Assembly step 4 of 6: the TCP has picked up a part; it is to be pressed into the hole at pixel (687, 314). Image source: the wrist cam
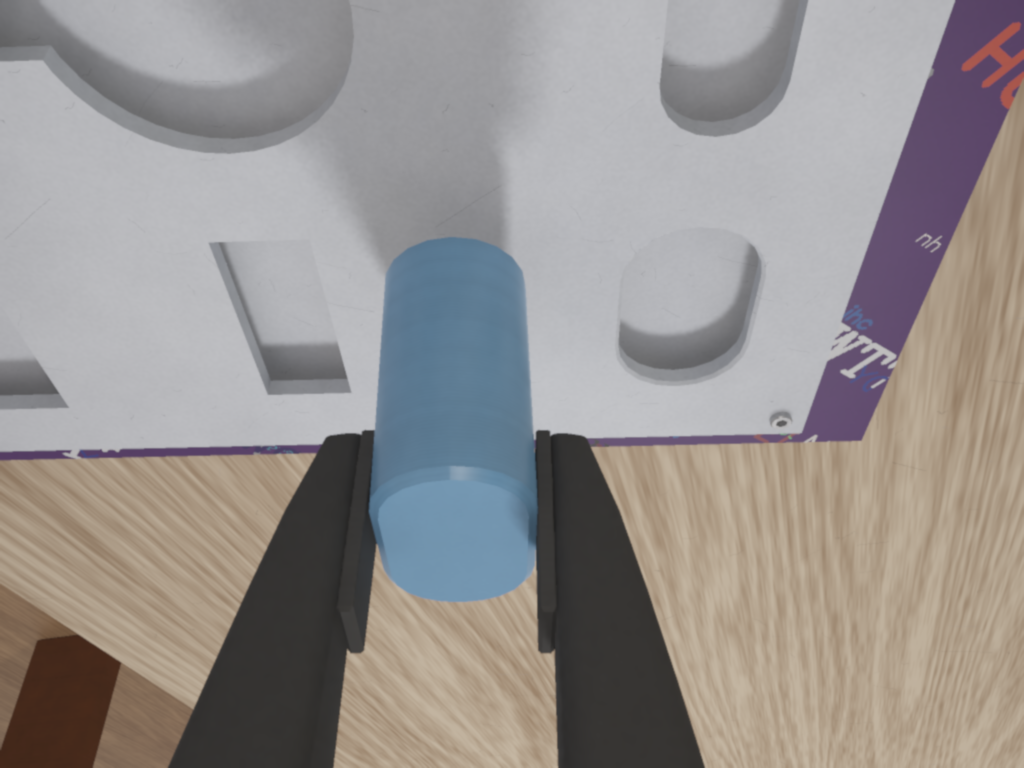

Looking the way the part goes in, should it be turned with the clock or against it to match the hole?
Against it

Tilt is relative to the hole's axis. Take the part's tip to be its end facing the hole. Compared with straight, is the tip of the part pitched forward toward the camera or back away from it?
The tip is pitched forward toward the camera.

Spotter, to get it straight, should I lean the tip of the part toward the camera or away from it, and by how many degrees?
Away from the camera, 2°

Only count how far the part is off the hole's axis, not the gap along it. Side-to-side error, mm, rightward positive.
-39.0 mm

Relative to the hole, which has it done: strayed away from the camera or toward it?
toward

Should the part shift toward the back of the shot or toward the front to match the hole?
Toward the back

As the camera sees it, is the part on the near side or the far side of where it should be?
the near side
